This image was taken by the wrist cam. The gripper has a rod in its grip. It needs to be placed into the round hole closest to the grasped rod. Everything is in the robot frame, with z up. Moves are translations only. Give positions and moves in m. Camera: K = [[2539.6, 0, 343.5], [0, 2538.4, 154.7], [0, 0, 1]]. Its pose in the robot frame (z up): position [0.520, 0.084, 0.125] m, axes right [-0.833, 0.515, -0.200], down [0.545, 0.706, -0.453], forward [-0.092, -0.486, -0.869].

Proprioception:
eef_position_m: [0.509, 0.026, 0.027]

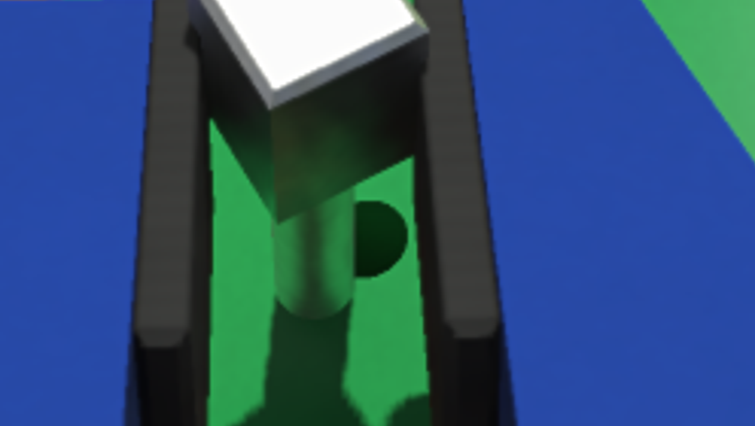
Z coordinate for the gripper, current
0.027
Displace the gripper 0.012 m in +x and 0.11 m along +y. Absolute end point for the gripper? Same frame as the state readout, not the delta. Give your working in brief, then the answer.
Now at [0.509, 0.026, 0.027]
Move by [0.012, 0.110, 0.000]
x: 0.509 + 0.012 = 0.521
y: 0.026 + 0.110 = 0.136
z: 0.027 + 0.000 = 0.027
Answer: [0.521, 0.136, 0.027]
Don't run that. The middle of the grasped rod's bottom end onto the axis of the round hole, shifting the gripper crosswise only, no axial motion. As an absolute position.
[0.505, 0.025, 0.027]
